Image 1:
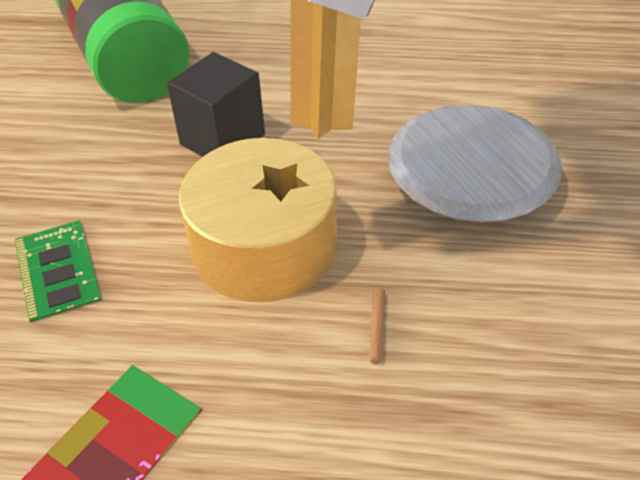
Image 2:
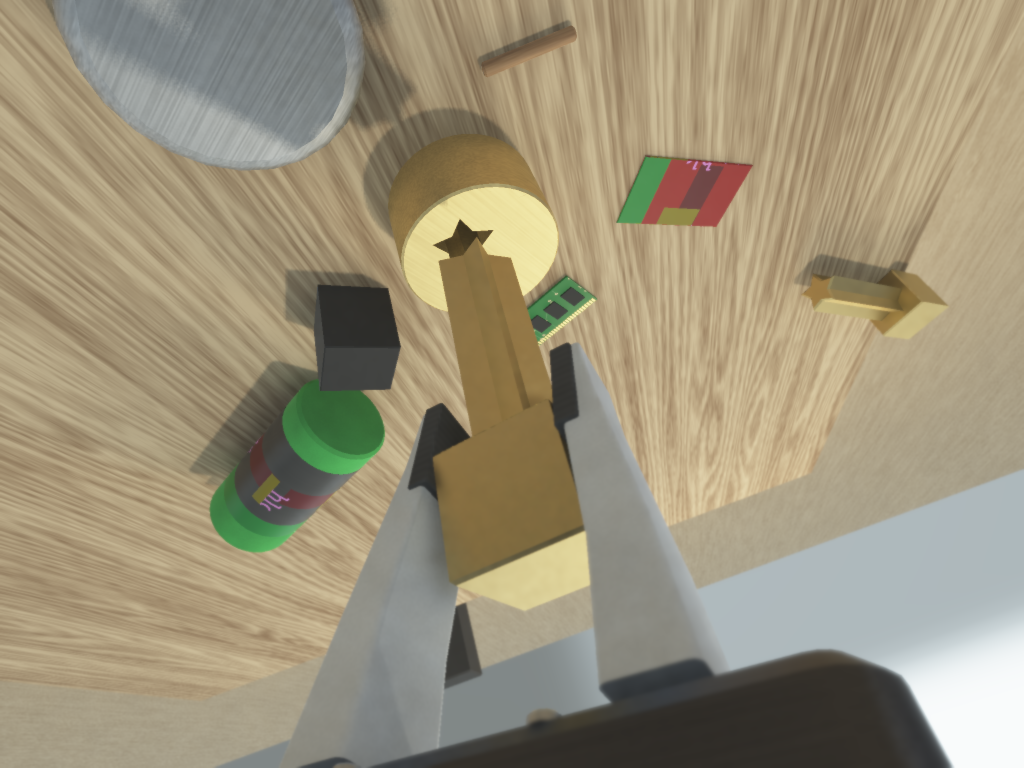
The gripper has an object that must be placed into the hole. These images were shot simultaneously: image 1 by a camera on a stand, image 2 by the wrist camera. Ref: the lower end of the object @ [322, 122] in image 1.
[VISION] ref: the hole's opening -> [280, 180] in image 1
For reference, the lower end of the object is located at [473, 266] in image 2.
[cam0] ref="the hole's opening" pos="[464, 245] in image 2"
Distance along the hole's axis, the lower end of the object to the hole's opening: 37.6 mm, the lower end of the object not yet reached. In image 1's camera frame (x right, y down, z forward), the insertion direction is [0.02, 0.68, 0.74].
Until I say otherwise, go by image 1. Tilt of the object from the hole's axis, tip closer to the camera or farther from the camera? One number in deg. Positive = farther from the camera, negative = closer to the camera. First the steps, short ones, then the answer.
If it were straight, the object would be seen about 51° from end-on
It's seen about 54° from end-on
Its rear end leans 54 - 51 = 3° farther from the camera, so its tip points closer to the camera
So: -3

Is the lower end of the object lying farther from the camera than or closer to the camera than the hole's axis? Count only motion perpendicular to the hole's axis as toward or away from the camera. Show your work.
Image 1: tip at [322, 122], hole at [280, 180]
Image 2: tip at [473, 266], hole at [464, 245]
Let g be the gap along the axis, d the offset away from image 1's camera, and s the offset to the right in image 1
s ≈ 20.8 mm
In image 1 it looks 23.5 mm out along the axis: 0.73 g + 0.68 d - 0.03 s = 23.5
In image 2 it looks 0.6 mm across the axis (right is positive): -0.98 d - 0.2 s = 0.6
Solving: g = 37.6 mm, d = -4.9 mm
So: Closer

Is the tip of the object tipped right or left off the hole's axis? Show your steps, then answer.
Tip at [322, 122]
30 mm back along its center line: [325, 61]
If it were straight, that would be at [321, 63]
The difference has a component of 4.4 px right
At about 2.48 px/mm, that's 4.4 / 2.48 = 1.8 mm
Its rear end leans asin(1.8 / 30) = 3° that way, so its tip points left
So: Left

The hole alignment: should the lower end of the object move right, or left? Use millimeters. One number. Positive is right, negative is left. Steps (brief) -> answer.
Tip at [322, 122], hole at [280, 180]
Gap along the axis ≈ 37.6 mm
Pushed straight in, it lands at [324, 185]
Its miss has a component of 44.1 px right
Scale that way ≈ 2.12 px/mm
Offset = 44.1 / 2.12 = 20.8 mm
So: -20.8

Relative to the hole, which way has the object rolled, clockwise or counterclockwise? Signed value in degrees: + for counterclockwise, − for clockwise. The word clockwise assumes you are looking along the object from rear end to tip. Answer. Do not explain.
-11

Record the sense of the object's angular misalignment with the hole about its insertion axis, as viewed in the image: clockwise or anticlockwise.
clockwise
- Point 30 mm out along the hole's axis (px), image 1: [275, 131]
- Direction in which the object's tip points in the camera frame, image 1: [-0.03, 0.72, 0.70]
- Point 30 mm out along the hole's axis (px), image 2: [481, 291]
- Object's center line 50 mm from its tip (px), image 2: [498, 366]
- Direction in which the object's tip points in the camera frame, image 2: [-0.21, -0.77, 0.61]
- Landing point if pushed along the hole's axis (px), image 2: [452, 206]
